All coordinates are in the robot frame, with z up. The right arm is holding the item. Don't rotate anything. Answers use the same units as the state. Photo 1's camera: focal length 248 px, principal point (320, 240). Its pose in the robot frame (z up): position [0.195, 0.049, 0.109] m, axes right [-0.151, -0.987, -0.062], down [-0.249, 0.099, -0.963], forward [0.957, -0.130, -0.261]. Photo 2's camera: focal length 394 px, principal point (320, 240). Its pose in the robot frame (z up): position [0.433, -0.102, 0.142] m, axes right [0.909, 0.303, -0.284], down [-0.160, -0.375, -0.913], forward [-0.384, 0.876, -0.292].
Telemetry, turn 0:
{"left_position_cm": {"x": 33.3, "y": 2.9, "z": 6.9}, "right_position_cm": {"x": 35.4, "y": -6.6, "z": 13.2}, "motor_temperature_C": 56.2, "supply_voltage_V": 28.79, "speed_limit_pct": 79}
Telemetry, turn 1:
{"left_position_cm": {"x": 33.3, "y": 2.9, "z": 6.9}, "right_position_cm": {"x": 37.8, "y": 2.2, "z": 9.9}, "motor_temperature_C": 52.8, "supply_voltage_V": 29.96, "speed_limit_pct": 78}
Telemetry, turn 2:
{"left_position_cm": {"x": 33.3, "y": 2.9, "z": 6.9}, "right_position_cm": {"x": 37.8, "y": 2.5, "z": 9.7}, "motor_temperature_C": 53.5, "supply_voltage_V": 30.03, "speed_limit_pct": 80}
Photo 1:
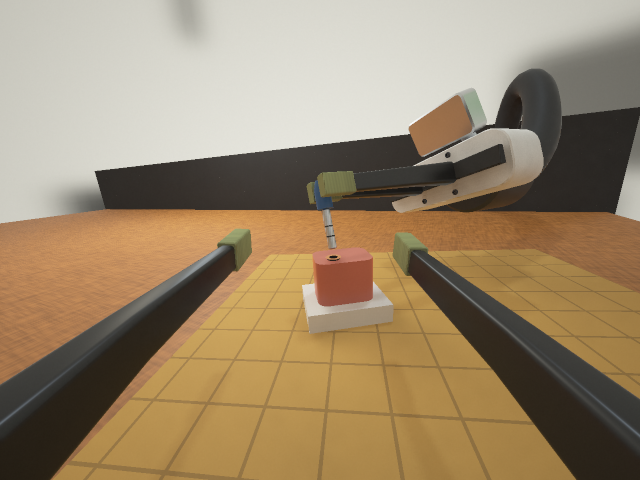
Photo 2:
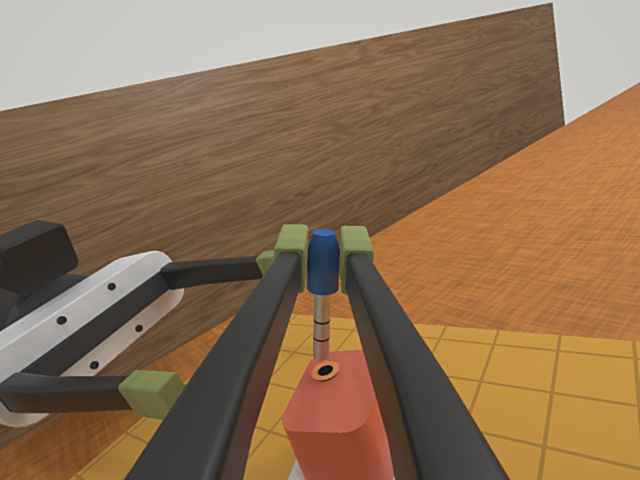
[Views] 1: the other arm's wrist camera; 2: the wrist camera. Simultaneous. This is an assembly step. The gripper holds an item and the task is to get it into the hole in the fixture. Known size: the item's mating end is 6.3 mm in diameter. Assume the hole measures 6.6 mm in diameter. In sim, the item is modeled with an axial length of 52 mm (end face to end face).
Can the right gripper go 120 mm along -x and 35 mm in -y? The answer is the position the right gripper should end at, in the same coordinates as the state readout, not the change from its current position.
{"x": 25.8, "y": -1.0, "z": 9.7}
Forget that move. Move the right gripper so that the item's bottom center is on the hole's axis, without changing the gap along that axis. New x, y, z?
{"x": 37.8, "y": 2.5, "z": 9.7}
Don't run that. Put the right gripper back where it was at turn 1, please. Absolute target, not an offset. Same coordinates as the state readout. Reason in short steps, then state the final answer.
Now at {"x": 37.8, "y": 2.5, "z": 9.7}
Move by {"x": 0.0, "y": -0.3, "z": 0.2}
x: 37.8 + 0.0 = 37.8
y: 2.5 - 0.3 = 2.2
z: 9.7 + 0.2 = 9.9
So: {"x": 37.8, "y": 2.2, "z": 9.9}
